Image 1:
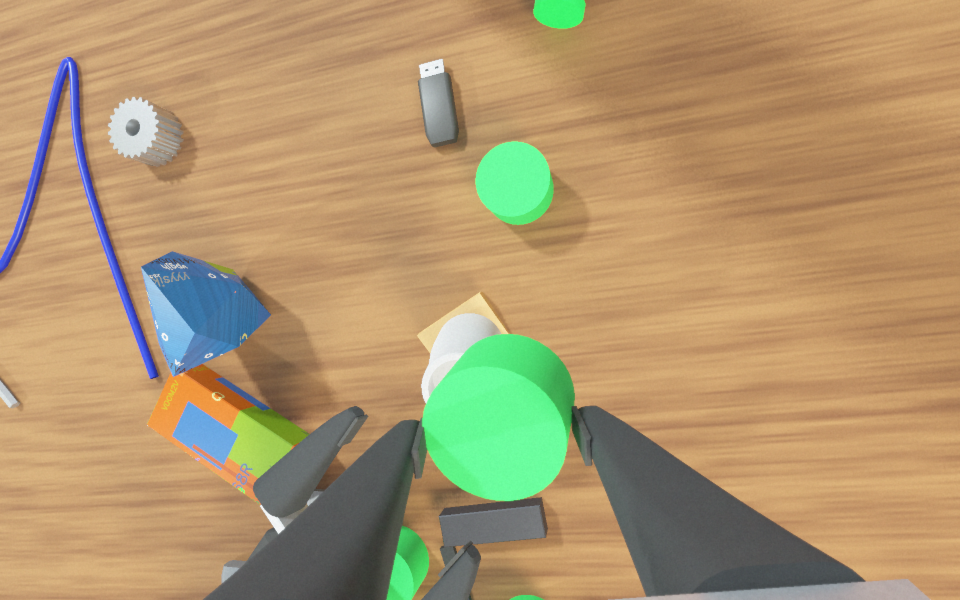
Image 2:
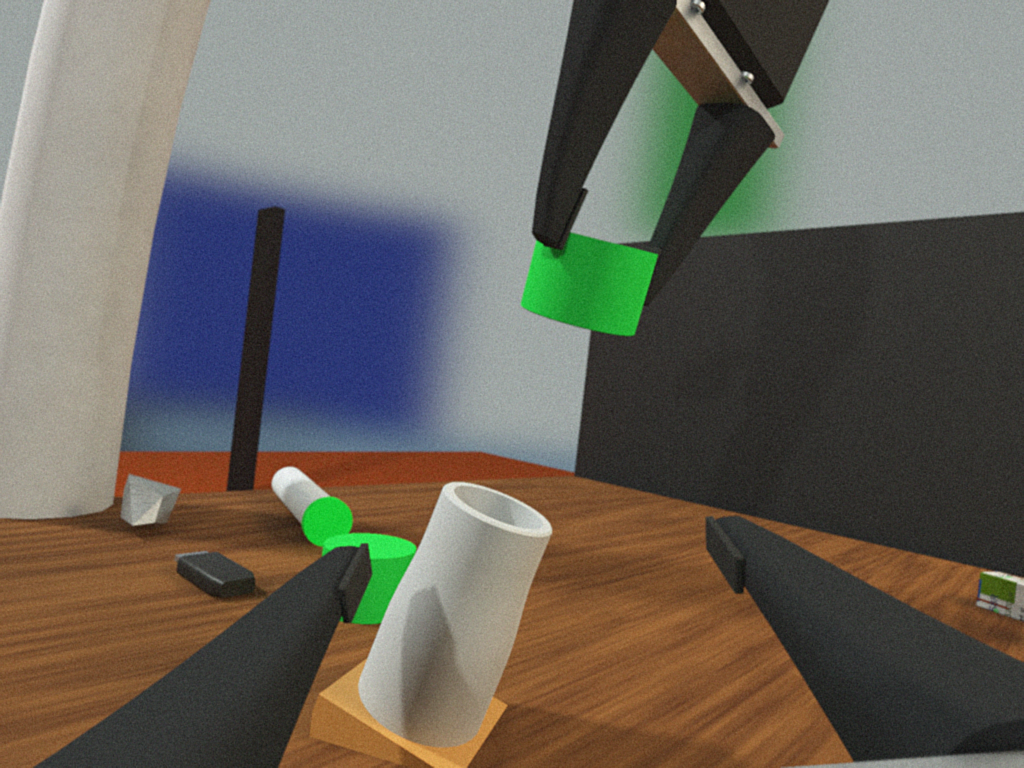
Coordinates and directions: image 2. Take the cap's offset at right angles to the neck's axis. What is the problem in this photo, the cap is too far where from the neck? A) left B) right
B
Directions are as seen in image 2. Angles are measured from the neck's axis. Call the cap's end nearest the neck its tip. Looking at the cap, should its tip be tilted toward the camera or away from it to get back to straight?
toward
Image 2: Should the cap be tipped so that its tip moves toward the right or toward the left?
Its tip should move toward the left.
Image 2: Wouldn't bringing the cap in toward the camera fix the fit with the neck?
Yes
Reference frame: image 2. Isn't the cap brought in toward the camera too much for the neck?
No
